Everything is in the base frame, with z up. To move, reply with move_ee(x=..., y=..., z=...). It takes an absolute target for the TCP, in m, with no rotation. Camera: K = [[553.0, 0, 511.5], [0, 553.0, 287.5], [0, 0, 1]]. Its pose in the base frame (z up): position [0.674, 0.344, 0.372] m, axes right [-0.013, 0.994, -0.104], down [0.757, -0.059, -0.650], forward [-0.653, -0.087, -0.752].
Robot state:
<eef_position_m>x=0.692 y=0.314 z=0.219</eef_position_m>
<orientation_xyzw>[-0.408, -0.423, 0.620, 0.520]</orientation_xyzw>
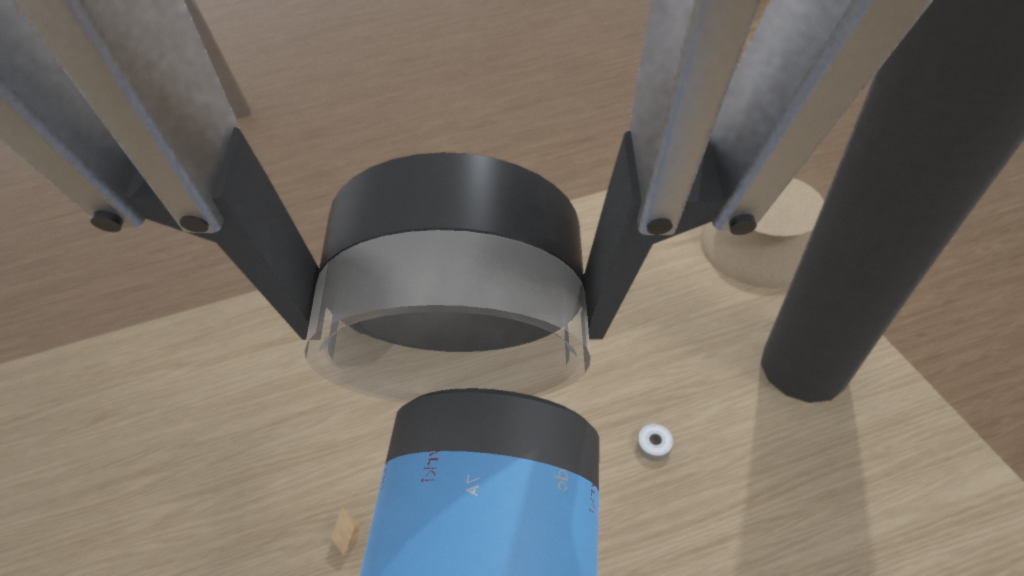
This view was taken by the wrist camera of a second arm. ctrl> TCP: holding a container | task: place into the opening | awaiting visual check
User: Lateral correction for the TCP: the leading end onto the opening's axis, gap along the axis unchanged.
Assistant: move_ee(x=0.697, y=0.305, z=0.241)
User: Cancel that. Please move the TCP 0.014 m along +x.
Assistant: move_ee(x=0.706, y=0.314, z=0.219)
